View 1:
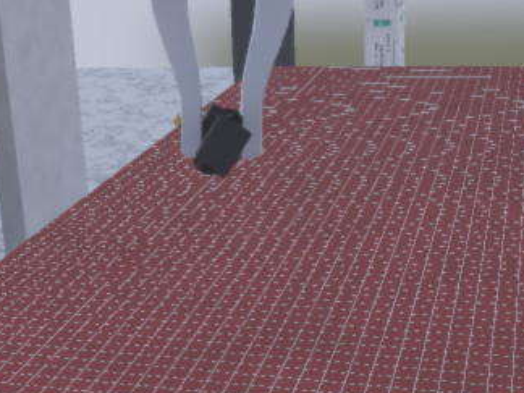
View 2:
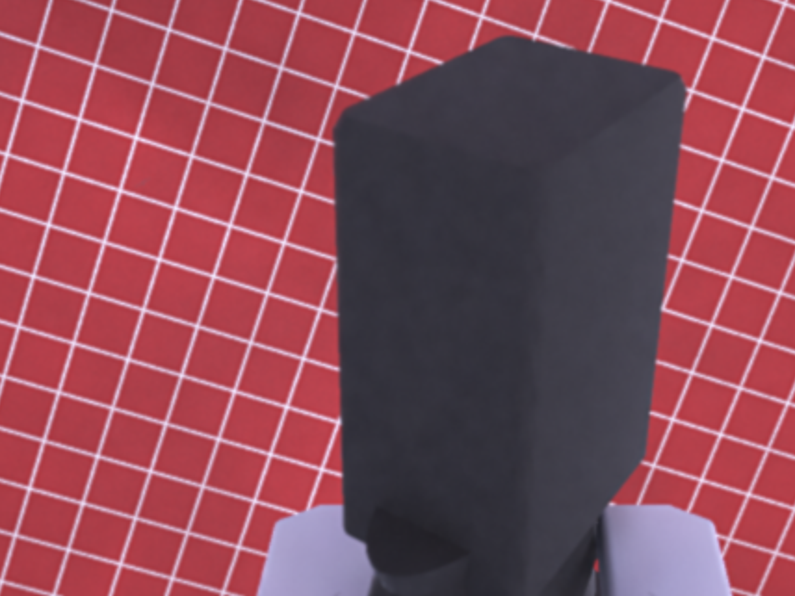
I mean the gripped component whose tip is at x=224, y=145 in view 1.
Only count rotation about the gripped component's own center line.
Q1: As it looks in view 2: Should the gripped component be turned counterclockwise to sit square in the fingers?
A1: yes
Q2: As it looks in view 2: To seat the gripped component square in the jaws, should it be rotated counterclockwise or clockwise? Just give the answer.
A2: counterclockwise
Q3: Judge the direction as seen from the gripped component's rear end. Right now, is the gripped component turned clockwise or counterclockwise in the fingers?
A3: counterclockwise
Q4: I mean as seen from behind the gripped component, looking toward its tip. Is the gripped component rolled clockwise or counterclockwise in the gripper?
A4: counterclockwise
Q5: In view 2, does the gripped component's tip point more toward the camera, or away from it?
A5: toward
